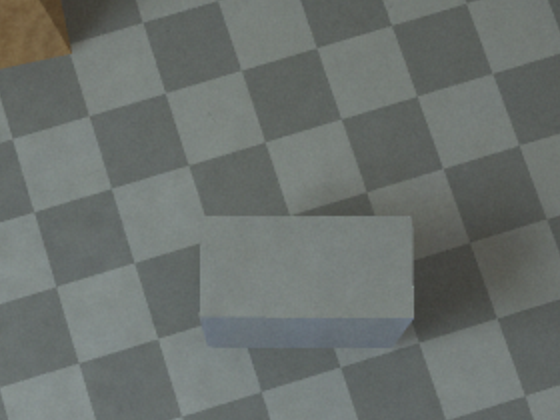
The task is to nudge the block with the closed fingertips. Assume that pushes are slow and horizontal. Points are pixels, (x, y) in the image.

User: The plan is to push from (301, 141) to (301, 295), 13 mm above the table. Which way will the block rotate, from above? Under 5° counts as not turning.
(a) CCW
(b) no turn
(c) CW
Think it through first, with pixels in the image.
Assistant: In the image, it goes mostly down.
The center of mass is at (302, 286). Projected to the push's height, it's at (301, 293).
The push's line passes through the center of mass.
Pushing down, through the center of mass, slides it with almost no turn.
Answer: b
